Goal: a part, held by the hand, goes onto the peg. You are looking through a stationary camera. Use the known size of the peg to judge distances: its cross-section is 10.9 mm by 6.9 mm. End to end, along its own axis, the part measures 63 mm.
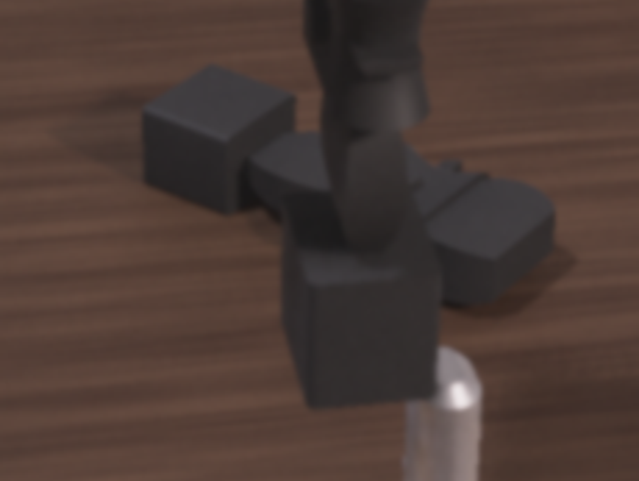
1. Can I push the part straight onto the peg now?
Not yet. Shift the part 9.4 mm right and 1.9 mm to the far side. Then guide it straight on.
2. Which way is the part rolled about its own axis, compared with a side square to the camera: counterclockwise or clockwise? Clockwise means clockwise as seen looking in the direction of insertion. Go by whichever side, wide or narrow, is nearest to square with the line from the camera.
Counterclockwise
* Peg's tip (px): x=445, y=366
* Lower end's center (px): x=357, y=358
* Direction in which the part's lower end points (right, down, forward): [-0.09, 0.84, 0.54]
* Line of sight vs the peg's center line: 55°
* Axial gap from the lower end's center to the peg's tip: 1.9 mm
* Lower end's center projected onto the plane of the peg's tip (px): x=357, y=373
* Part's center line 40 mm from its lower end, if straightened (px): x=366, y=30
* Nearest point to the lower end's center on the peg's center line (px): x=445, y=351
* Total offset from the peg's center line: 9.6 mm
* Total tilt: 0°
